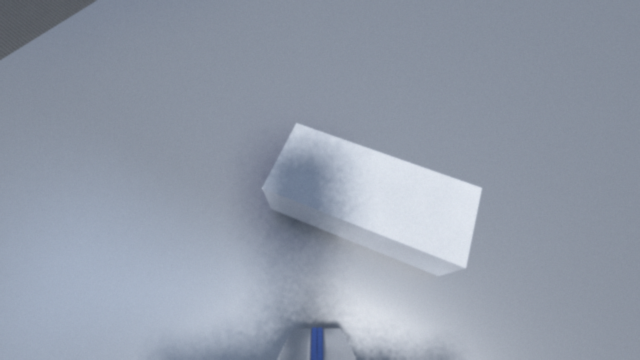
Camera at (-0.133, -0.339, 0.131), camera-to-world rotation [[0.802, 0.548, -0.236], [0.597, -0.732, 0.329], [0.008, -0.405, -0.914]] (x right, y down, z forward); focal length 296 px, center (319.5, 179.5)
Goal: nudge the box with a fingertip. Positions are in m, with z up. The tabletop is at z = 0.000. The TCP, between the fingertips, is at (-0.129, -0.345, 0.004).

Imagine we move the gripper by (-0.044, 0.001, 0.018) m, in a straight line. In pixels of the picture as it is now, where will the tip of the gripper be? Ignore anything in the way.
(221, 252)

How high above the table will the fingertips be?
0.022 m

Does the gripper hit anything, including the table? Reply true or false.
false

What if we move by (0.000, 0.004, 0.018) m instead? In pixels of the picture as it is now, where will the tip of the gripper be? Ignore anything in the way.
(324, 328)
